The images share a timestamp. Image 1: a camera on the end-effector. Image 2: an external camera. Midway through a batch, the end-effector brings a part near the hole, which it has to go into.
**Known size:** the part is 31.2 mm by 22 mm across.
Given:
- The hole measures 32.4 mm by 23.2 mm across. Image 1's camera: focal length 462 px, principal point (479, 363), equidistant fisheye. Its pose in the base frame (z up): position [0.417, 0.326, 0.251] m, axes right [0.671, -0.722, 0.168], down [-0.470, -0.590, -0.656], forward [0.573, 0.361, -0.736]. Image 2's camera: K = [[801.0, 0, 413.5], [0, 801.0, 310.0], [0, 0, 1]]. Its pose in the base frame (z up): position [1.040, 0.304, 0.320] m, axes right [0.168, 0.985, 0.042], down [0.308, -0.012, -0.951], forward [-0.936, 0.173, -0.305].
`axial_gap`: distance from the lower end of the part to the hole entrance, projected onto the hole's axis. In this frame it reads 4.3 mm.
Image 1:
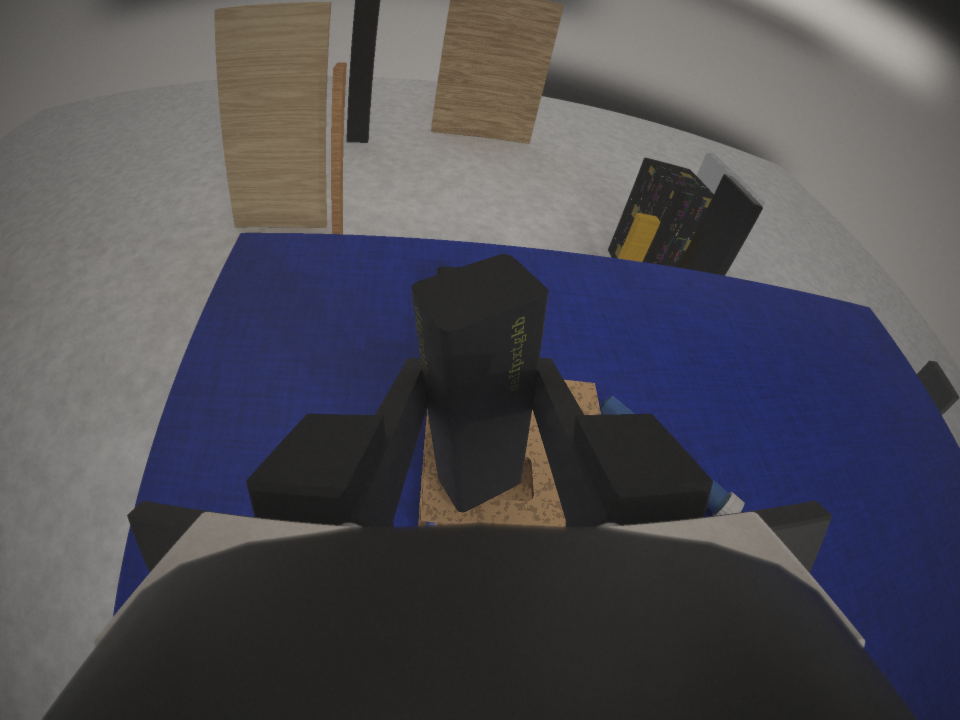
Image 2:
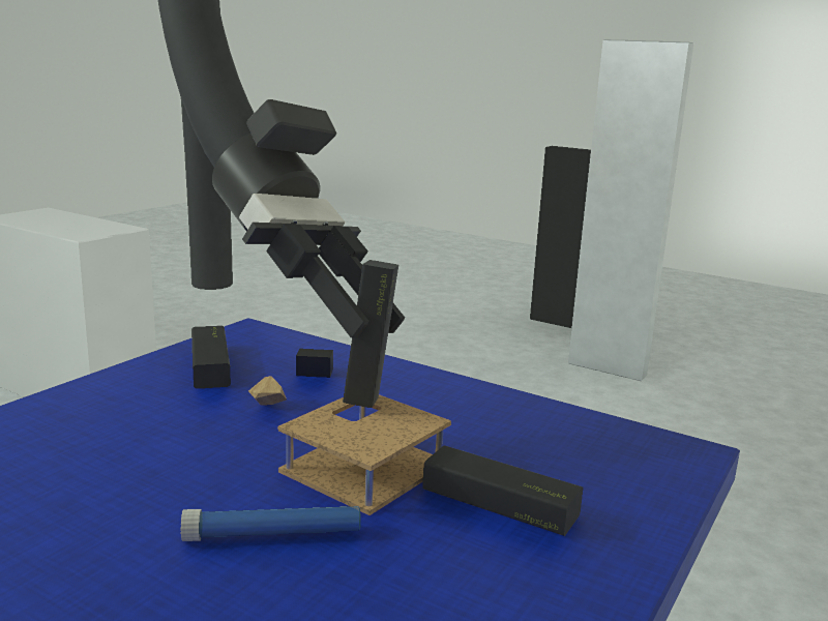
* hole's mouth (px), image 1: (497, 476)
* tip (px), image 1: (479, 478)
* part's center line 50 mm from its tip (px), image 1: (479, 407)
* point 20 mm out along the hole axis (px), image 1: (507, 453)
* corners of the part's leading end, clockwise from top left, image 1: (435, 474), (497, 444), (524, 481), (459, 514)
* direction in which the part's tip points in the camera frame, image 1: [0.00, 0.68, 0.74]
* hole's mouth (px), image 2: (357, 410)
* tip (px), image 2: (360, 399)
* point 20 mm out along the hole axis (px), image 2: (357, 384)
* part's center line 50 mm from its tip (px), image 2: (370, 333)
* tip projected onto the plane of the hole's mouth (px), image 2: (360, 405)
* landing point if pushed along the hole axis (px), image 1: (477, 482)

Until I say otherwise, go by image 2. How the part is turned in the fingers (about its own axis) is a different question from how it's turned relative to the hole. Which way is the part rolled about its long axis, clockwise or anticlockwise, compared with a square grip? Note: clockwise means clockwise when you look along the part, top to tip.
anticlockwise

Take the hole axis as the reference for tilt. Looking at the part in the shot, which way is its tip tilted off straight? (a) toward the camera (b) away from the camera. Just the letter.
a

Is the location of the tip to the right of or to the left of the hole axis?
right

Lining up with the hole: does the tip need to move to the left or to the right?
left

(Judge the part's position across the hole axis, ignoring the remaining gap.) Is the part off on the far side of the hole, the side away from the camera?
Yes

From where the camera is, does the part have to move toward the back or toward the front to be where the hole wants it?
front

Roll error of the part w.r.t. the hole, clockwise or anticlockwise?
anticlockwise

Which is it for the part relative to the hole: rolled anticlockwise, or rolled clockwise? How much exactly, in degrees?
anticlockwise, 30°

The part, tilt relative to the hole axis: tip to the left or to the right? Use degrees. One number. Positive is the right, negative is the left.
-7

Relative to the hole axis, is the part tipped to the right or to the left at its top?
right
